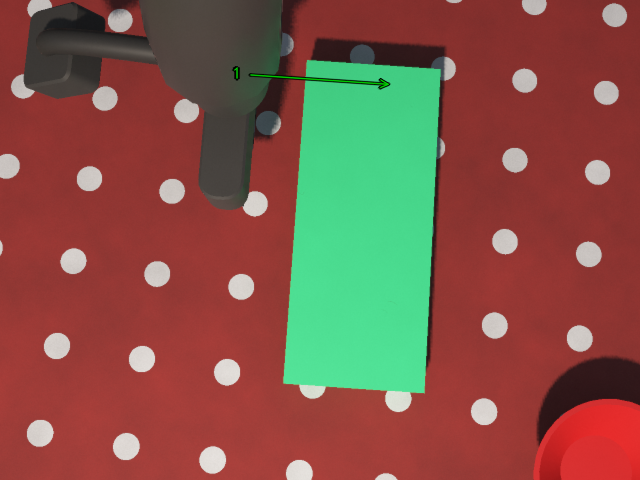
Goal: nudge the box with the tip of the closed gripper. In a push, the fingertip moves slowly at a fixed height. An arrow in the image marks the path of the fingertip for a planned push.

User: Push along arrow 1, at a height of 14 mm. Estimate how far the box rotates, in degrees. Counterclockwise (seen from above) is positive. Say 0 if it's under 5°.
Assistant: -25

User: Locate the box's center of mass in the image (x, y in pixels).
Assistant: [362, 225]
